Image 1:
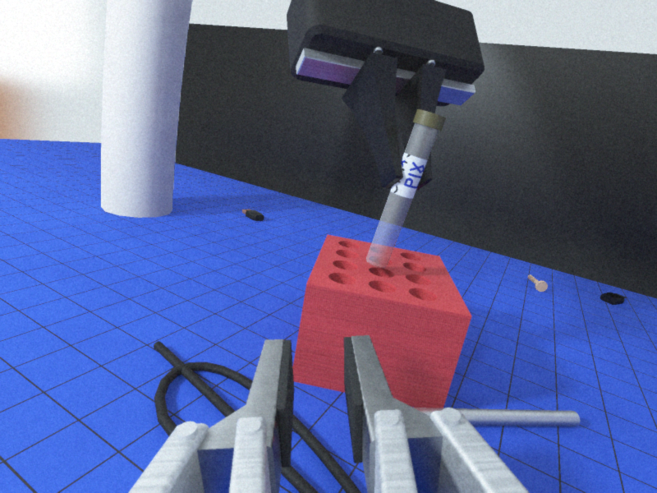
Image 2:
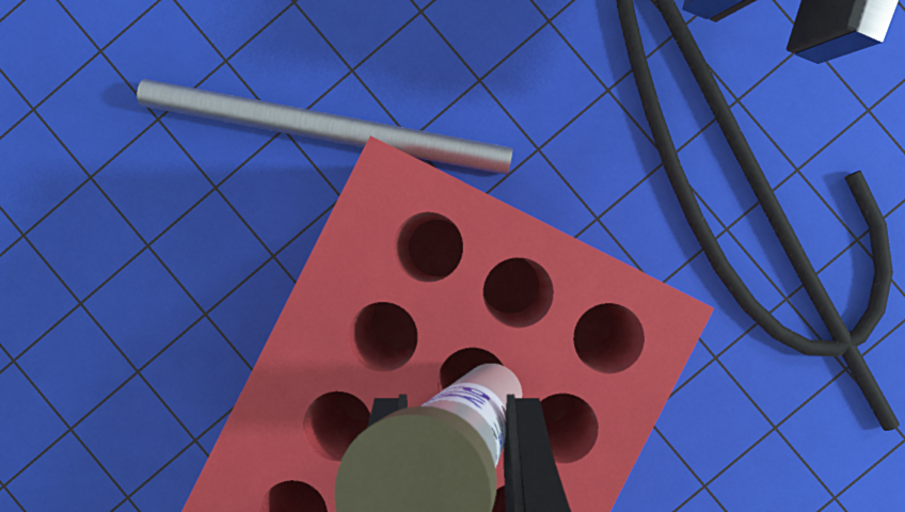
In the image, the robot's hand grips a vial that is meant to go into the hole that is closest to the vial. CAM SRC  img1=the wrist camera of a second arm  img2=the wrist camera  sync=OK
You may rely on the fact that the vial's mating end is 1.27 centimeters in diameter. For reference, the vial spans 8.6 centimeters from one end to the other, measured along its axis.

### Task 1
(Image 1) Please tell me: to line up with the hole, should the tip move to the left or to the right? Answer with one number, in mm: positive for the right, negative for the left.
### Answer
4.2

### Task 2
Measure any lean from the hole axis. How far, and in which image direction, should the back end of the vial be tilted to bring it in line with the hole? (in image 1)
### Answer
7.6° to the left

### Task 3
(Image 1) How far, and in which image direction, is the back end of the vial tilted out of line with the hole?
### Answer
7.6° to the right

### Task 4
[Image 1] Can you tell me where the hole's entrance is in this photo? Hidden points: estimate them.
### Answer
[381, 272]

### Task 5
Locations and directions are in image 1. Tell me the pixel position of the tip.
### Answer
[375, 263]

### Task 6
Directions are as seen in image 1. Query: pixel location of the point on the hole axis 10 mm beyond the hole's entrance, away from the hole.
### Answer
[385, 256]

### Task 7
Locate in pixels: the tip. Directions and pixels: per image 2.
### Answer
[491, 393]

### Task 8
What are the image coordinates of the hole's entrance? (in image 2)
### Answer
[472, 382]

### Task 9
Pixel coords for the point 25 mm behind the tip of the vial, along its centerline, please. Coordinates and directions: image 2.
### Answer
[479, 409]

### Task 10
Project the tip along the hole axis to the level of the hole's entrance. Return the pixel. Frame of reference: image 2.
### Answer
[491, 389]

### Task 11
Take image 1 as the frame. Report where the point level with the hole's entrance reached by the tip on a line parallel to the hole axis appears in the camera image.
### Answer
[374, 271]
